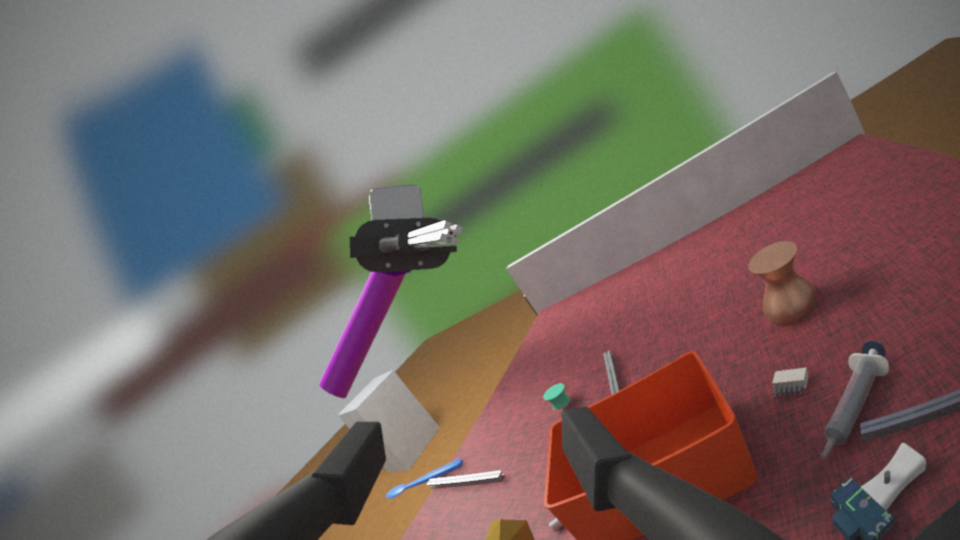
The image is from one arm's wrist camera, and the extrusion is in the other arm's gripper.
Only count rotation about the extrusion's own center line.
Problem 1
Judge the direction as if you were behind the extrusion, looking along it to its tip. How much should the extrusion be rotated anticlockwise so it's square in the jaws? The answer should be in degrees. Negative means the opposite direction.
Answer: -22
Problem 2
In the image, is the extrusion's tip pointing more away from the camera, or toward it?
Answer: toward
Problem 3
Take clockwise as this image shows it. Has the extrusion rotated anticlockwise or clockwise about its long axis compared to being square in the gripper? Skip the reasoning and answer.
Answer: clockwise
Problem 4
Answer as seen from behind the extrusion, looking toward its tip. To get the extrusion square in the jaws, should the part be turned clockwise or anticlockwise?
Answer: clockwise
